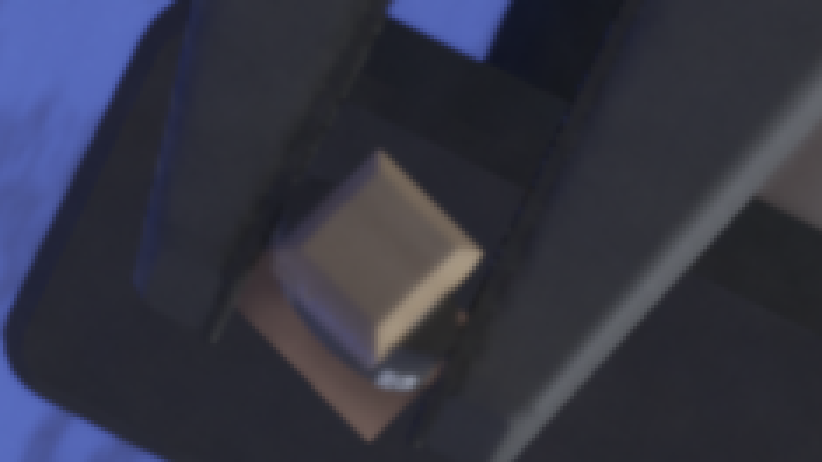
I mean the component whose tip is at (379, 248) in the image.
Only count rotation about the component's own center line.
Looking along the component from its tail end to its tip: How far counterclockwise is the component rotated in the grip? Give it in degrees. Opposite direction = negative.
+19

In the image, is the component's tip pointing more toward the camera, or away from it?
toward

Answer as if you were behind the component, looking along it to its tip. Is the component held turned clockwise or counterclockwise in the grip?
counterclockwise

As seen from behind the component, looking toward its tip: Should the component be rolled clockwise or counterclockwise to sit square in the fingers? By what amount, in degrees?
19° clockwise
